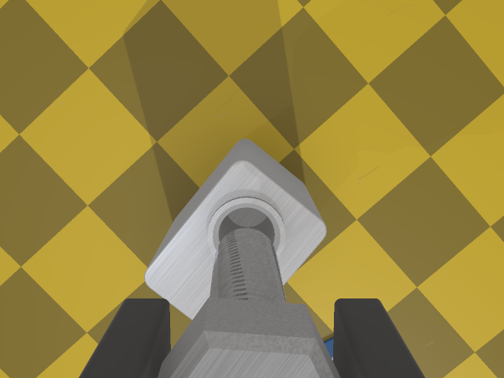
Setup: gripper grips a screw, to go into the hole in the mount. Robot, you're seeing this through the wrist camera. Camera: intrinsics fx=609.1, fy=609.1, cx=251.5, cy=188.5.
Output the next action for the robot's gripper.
It's lined up and straight, so slide it straight in.
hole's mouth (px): (246, 236)
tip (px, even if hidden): (245, 256)
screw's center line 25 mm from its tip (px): (246, 280)
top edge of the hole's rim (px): (246, 208)
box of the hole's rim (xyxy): [218, 208, 274, 263]
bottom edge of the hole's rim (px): (246, 263)
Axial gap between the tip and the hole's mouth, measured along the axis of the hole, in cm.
Hard to tell from nearly end-on: about 1.80 to 4.20 cm. A look from the side would help.
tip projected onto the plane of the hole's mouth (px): (246, 235)
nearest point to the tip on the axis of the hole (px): (245, 257)
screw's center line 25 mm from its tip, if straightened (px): (245, 281)
